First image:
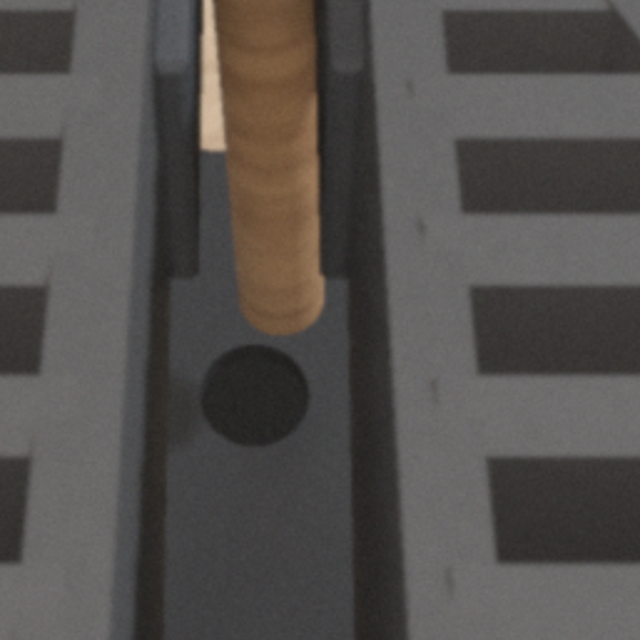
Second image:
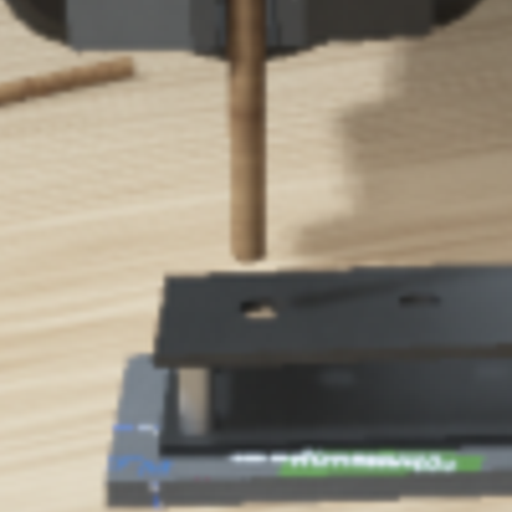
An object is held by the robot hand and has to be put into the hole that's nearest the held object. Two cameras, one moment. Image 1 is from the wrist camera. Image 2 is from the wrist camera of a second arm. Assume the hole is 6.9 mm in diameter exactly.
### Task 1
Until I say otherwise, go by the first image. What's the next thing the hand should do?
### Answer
Shift the object 1.6 mm left and 2.2 mm to the near side. Then push it straight in.
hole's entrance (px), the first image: [254, 394]
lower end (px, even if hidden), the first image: [281, 301]
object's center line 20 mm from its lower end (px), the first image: [271, 121]
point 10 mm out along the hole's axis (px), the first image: [254, 319]
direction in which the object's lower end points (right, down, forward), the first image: [0.03, 0.64, 0.77]
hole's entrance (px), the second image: [263, 306]
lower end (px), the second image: [249, 258]
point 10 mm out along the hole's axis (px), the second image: [260, 239]
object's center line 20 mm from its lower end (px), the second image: [247, 120]
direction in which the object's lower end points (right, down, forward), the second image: [0.01, 0.89, 0.46]
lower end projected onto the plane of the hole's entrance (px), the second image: [251, 312]
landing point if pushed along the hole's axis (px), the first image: [280, 361]
